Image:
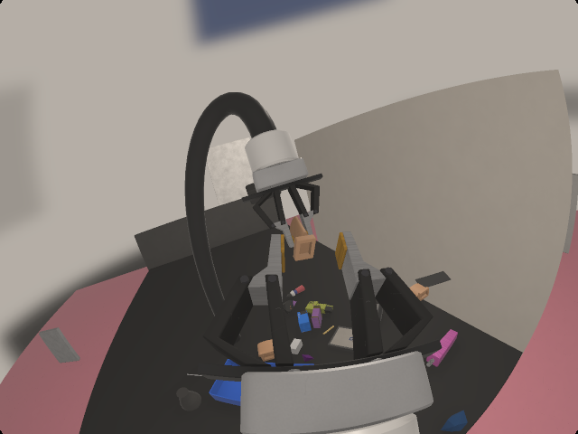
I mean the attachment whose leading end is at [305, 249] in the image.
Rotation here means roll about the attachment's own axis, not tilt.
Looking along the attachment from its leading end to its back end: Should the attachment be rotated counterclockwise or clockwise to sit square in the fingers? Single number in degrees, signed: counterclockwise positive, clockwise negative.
13

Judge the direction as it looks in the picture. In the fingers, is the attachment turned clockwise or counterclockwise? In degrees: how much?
Clockwise, 13°

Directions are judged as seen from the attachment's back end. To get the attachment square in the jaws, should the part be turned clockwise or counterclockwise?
Clockwise

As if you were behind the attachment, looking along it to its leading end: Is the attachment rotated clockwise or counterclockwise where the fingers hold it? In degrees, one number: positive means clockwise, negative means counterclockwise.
-13
